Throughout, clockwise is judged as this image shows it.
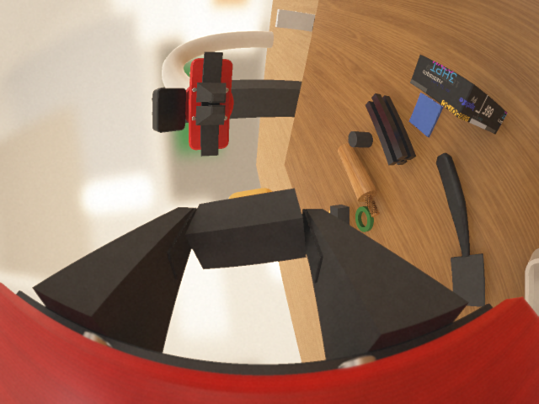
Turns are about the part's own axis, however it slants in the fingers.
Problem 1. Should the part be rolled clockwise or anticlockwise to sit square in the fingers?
Clockwise
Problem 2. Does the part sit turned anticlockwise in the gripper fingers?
Yes
